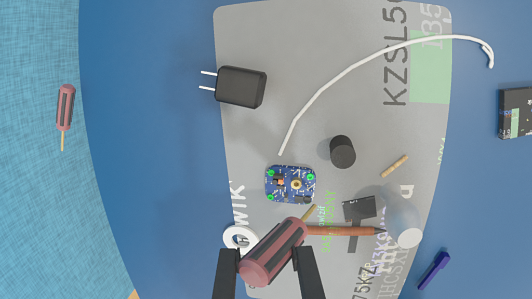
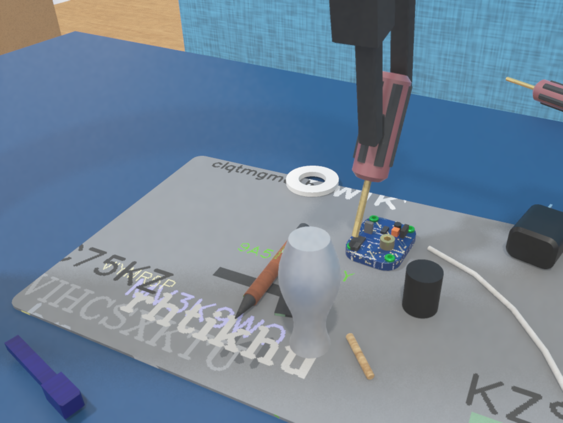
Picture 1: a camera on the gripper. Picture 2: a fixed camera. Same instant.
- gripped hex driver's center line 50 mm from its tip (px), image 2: (373, 157)
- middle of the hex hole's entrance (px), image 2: (387, 238)
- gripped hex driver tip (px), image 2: (354, 236)
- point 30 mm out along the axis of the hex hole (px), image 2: (391, 198)
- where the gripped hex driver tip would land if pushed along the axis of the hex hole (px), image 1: (315, 200)
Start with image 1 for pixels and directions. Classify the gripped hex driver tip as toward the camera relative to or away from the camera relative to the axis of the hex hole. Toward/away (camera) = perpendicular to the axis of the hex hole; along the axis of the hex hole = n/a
away
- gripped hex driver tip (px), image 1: (314, 205)
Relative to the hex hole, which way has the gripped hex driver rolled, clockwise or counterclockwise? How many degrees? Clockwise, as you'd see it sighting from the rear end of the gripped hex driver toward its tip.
Unclear from this view: probably between 33.0 degrees clockwise and 15.0 degrees counterclockwise. A closer look or another angle would help.
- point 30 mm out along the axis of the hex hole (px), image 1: (292, 202)
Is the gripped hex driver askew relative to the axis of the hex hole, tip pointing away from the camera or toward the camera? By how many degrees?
away, 2.1 degrees
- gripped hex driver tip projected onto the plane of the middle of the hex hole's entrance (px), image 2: (354, 247)
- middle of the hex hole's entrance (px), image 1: (296, 184)
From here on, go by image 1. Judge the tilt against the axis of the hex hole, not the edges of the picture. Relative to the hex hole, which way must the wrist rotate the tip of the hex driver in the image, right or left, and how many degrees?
Left, 20.6 degrees
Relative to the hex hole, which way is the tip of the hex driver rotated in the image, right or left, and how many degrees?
Right, 20.6 degrees
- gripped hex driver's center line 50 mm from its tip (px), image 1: (288, 235)
